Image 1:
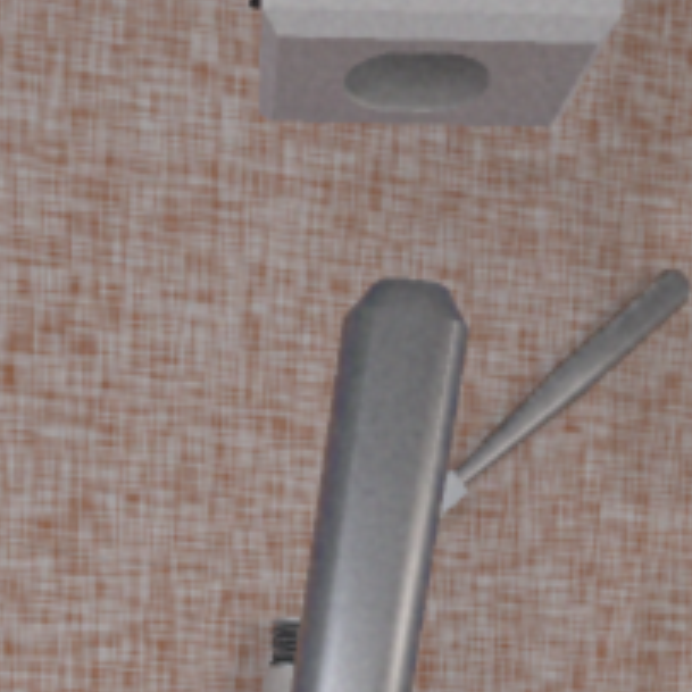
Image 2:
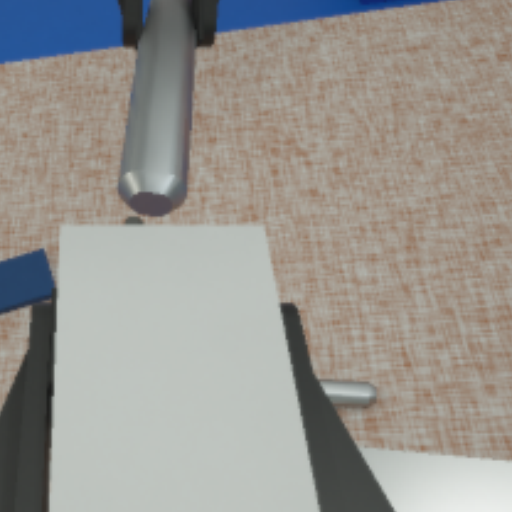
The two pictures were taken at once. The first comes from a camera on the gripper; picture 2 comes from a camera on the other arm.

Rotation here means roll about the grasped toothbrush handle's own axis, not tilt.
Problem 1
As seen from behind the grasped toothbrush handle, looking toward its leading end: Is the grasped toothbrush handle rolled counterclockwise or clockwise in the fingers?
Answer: counterclockwise
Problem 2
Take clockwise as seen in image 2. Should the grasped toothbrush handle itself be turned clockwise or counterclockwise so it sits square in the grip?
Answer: counterclockwise
